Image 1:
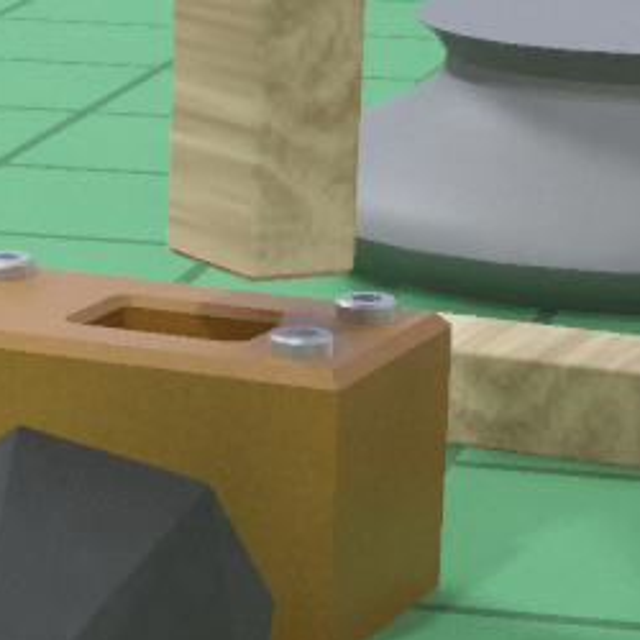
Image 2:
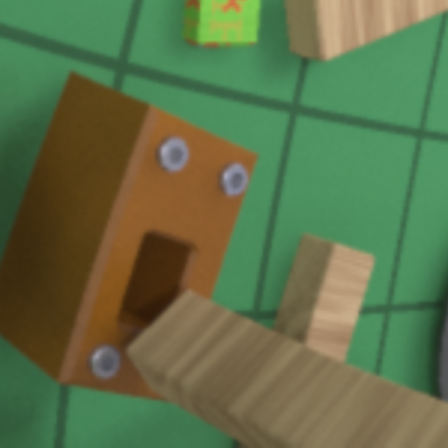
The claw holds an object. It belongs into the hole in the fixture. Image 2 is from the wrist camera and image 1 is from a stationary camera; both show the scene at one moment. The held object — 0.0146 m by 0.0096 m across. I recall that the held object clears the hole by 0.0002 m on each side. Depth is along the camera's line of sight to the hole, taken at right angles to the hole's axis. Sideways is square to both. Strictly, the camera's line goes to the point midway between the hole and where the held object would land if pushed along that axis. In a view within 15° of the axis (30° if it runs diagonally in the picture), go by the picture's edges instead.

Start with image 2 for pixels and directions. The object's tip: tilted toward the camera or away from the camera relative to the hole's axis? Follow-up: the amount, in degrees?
2° toward
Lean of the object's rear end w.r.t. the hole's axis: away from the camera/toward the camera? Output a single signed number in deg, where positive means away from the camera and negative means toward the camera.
2
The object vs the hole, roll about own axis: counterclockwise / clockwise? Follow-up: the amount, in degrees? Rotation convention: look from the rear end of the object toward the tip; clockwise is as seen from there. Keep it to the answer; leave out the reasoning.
37° clockwise
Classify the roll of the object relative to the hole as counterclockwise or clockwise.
clockwise
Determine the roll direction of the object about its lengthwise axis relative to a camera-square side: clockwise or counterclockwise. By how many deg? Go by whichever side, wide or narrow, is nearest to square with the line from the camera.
23° clockwise
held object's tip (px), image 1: (258, 264)
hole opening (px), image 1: (179, 317)
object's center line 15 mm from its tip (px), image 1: (265, 72)
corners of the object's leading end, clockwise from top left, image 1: (174, 254), (264, 247), (346, 275), (253, 282)
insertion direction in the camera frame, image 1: [0.00, 0.91, 0.43]
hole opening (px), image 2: (158, 285)
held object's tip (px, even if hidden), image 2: (168, 338)
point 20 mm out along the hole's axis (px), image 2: (249, 334)
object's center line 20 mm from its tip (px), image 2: (267, 392)
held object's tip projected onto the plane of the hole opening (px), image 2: (147, 326)
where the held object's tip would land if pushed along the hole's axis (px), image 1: (257, 325)
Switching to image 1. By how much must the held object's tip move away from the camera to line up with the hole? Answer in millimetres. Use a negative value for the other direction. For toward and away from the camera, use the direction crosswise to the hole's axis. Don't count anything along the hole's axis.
2.3
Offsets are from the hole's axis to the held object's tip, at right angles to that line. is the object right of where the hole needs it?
yes
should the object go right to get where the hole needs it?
no
